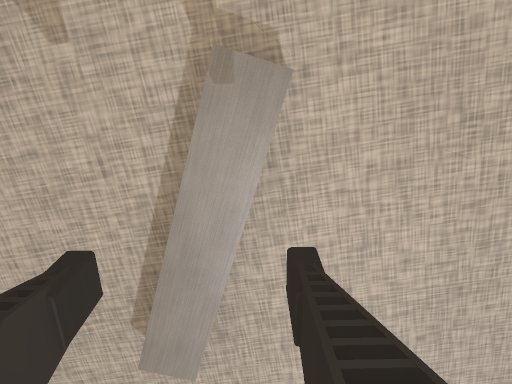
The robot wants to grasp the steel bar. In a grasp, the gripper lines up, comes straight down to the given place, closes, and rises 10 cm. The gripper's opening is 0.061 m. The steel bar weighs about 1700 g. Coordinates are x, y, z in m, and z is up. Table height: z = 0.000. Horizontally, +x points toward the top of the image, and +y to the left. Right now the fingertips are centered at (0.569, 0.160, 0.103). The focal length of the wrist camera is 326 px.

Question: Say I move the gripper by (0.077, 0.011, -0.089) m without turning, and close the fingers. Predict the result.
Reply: A finger hits the steel bar on the way in.
